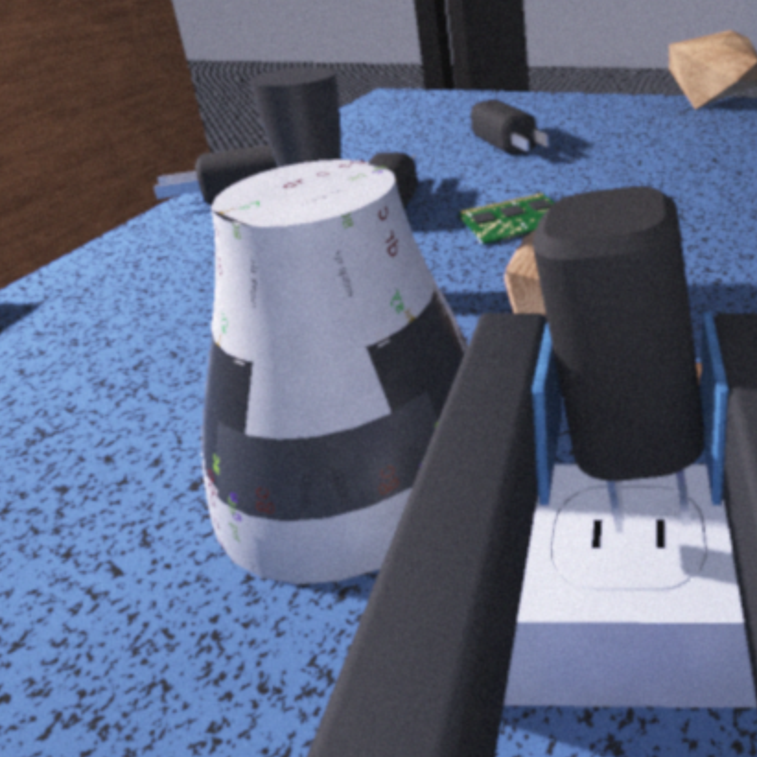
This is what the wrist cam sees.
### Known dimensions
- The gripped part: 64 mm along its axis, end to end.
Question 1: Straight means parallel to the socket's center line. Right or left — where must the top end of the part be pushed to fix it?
It must be pushed to the right.
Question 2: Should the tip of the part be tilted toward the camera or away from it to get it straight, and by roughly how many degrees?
Away from the camera, 2.4°
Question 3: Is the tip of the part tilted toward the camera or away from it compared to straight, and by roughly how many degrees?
Toward the camera, 2.4°
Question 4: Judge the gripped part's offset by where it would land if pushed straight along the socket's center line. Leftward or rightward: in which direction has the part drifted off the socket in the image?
Rightward
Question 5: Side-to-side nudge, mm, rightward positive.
-4.8 mm
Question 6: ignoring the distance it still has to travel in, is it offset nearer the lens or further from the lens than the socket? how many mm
nearer the lens, 2.8 mm
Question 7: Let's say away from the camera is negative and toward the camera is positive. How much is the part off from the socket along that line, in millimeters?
+2.8 mm
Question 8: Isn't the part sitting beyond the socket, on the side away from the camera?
No
